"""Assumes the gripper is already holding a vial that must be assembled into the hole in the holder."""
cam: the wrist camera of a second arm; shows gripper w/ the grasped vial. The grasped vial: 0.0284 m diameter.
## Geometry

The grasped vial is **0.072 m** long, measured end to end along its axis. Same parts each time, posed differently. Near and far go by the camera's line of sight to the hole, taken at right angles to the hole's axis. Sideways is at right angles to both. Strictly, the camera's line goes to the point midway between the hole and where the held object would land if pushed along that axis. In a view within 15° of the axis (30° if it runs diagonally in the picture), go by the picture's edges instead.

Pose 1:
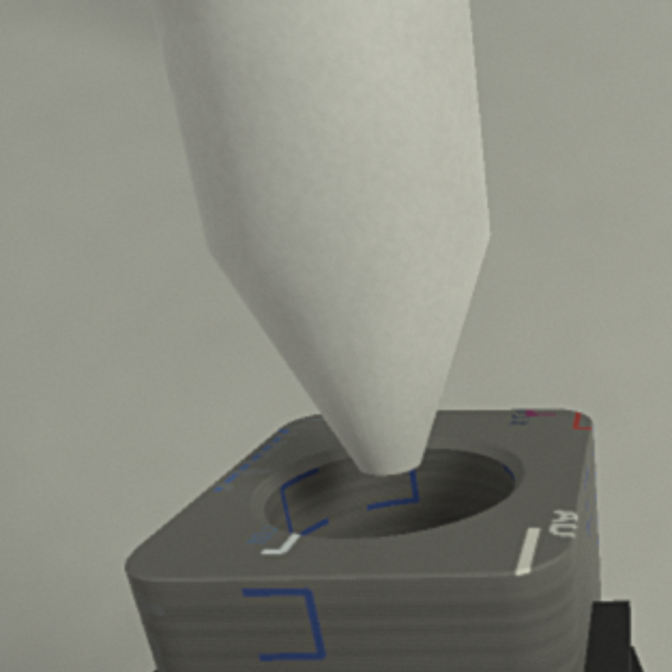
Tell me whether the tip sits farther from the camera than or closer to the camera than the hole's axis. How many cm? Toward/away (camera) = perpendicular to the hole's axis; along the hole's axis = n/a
0.00 cm
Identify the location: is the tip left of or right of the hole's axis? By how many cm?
0.00 cm

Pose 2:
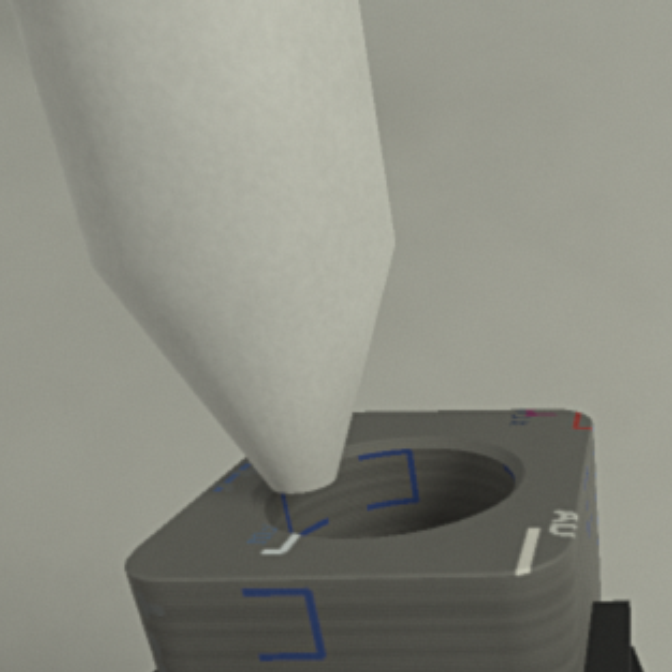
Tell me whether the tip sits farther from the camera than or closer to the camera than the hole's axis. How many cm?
0.01 cm closer
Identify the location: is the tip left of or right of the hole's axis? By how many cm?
0.97 cm left

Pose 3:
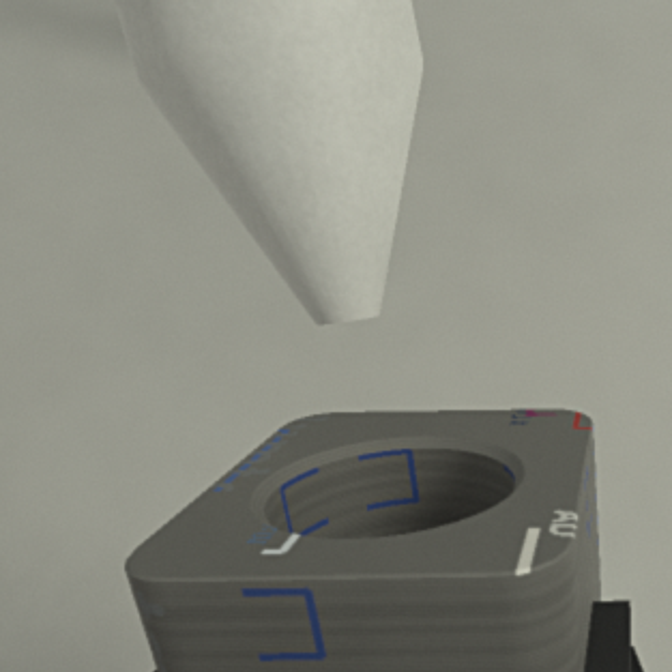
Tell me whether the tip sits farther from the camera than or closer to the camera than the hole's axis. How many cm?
0.60 cm farther
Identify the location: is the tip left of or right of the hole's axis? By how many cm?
0.20 cm left

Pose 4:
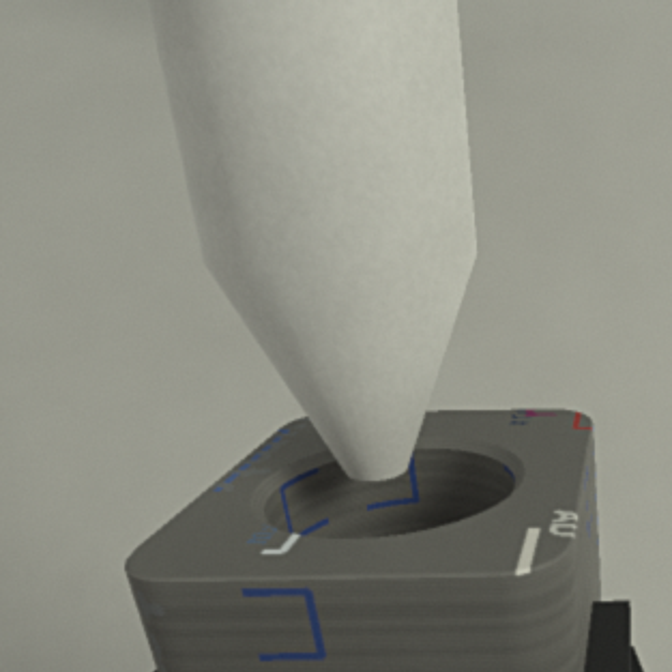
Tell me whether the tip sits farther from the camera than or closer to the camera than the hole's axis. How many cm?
0.35 cm farther
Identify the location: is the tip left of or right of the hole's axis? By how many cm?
0.16 cm left

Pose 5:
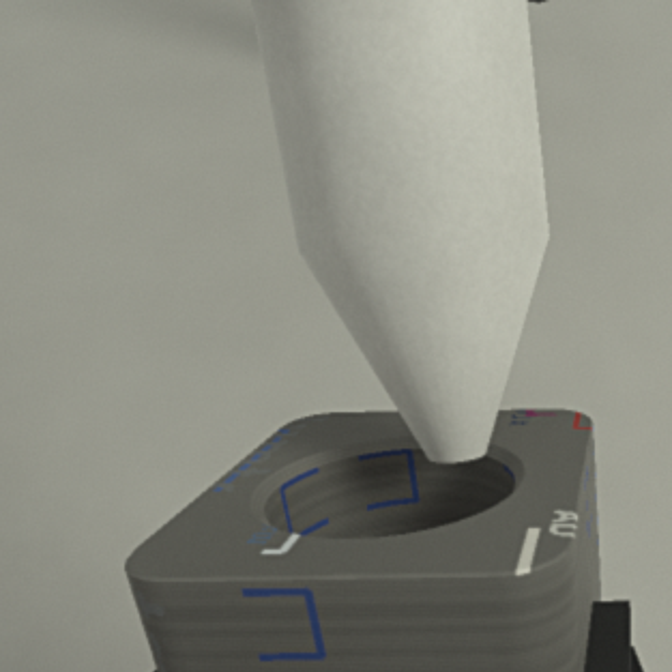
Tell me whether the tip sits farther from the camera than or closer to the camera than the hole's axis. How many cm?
0.40 cm farther
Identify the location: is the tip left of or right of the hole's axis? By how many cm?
0.81 cm right

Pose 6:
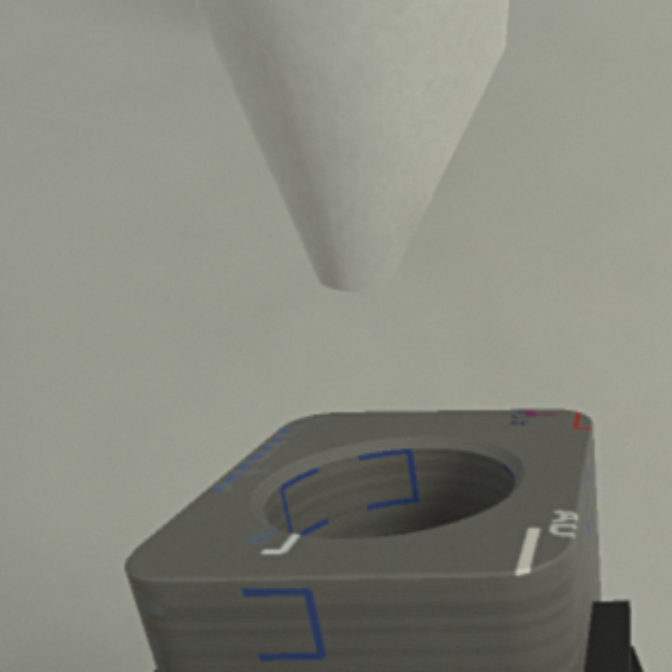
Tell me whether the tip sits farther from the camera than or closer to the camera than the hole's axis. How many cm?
0.20 cm farther
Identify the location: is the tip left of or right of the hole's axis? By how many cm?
0.09 cm left

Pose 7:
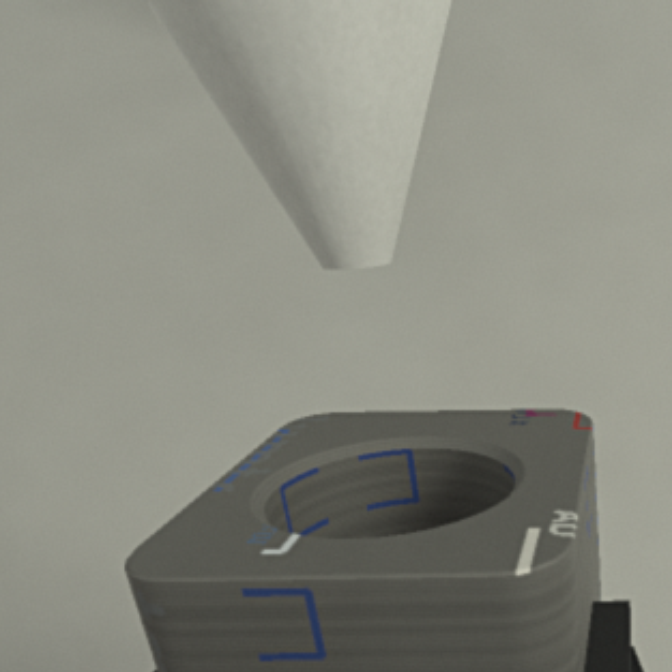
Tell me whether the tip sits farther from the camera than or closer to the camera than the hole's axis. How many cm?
0.03 cm farther
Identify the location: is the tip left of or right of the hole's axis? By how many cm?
0.01 cm left

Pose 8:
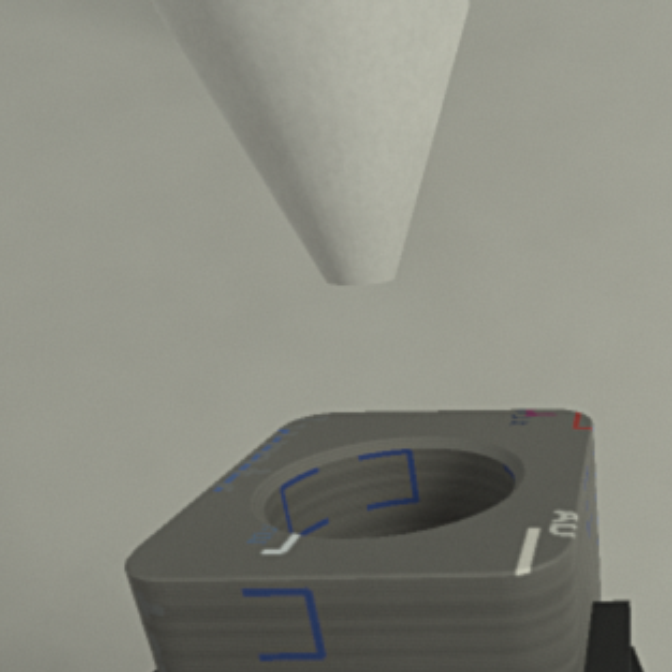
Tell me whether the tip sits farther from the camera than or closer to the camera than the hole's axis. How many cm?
0.00 cm
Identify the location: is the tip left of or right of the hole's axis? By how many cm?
0.00 cm
